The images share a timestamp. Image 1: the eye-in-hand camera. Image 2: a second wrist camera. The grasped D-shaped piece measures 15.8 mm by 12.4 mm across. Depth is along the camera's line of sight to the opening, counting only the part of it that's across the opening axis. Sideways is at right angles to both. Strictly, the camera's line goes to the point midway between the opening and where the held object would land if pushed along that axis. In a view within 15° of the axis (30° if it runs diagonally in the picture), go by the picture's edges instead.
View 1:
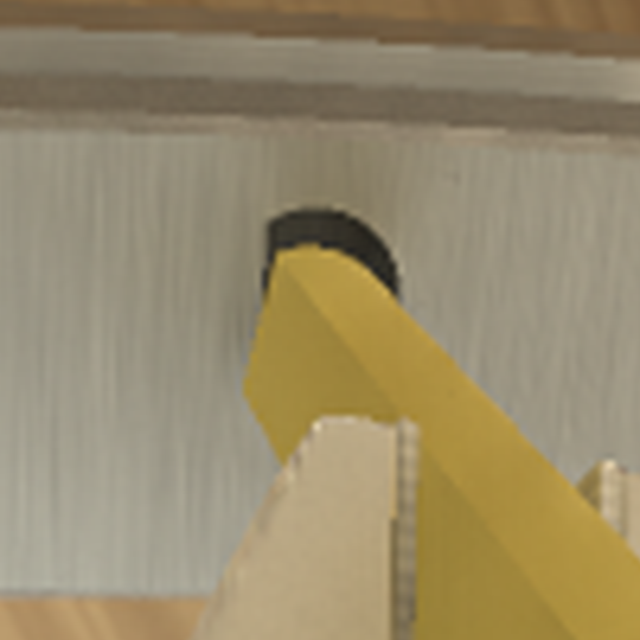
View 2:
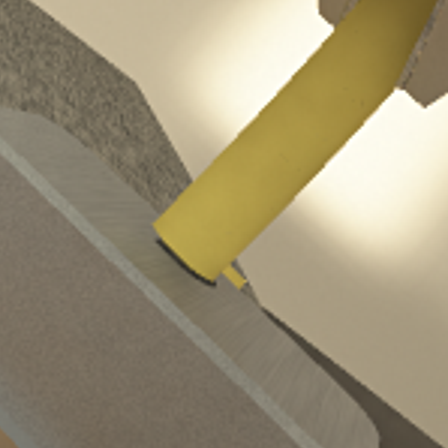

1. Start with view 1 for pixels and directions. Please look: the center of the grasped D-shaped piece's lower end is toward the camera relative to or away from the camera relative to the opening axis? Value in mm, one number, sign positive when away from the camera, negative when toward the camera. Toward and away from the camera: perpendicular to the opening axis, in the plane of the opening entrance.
2
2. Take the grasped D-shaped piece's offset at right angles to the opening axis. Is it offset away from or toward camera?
Away
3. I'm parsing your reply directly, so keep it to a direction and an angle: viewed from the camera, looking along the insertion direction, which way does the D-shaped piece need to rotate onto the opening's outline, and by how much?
counterclockwise 11°
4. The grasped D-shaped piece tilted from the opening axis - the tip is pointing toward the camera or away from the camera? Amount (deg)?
Toward, 2 degrees
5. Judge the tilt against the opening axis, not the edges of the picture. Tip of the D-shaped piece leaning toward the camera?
Yes
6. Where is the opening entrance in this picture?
(313, 294)
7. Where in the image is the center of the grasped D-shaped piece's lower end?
(306, 332)
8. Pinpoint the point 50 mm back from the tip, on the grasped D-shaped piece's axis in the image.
(445, 527)
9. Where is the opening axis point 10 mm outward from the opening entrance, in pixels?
(327, 321)
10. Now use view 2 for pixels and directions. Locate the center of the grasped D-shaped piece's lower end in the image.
(182, 247)
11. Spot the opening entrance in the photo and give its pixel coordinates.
(182, 256)
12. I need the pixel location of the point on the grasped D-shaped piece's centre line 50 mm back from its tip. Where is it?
(383, 32)
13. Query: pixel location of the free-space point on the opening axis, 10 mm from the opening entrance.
(219, 213)
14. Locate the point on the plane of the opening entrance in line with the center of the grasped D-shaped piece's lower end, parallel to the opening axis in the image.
(175, 254)
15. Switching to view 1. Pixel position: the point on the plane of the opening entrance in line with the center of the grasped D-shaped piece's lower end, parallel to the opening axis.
(304, 327)
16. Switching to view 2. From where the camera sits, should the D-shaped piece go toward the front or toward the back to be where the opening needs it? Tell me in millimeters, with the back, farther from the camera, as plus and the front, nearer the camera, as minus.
+3 mm
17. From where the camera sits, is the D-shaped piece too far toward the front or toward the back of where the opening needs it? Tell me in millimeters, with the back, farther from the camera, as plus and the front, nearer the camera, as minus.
-3 mm
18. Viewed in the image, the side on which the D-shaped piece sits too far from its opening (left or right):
Left
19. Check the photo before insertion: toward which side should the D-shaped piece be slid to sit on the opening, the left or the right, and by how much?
The right, 1 mm
